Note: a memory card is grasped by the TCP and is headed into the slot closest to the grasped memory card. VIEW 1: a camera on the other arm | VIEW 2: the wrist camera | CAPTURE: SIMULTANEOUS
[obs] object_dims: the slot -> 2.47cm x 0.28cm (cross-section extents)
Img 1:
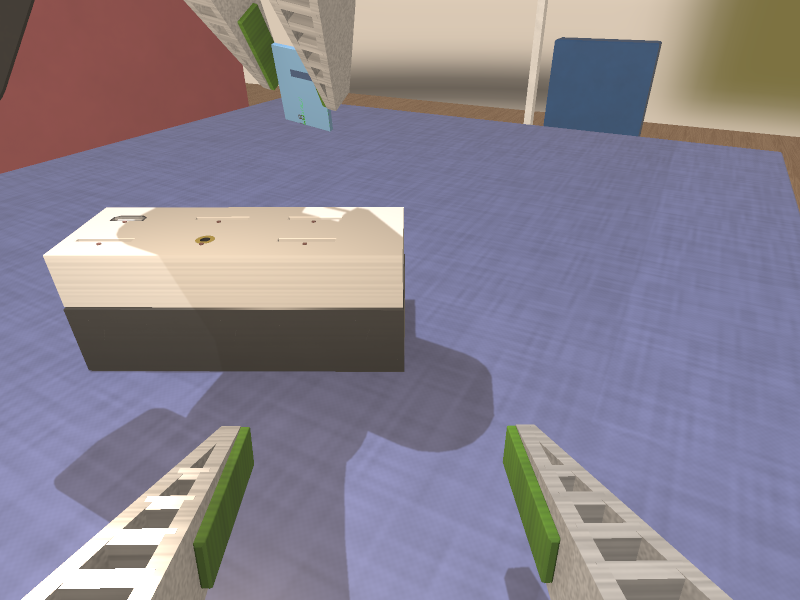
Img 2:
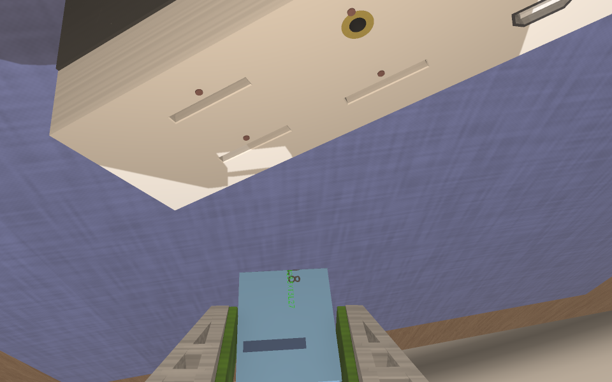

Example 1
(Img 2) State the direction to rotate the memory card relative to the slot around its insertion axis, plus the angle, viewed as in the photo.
counterclockwise, 28.5°
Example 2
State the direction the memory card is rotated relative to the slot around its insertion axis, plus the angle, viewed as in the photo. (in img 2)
clockwise, 28.5°
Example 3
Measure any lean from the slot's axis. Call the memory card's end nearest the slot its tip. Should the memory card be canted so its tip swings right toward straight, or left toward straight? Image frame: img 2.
Left
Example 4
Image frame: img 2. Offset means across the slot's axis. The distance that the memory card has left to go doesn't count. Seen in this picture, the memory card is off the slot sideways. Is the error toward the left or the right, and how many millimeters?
Toward the right, 2 mm
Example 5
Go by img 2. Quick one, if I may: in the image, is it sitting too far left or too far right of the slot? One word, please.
right
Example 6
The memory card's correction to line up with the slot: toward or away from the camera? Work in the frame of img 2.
Toward
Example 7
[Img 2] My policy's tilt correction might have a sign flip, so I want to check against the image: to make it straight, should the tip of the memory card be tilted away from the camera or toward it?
The tip should be tilted toward the camera.
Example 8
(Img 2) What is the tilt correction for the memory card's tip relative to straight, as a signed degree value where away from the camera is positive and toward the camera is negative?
-13.9°
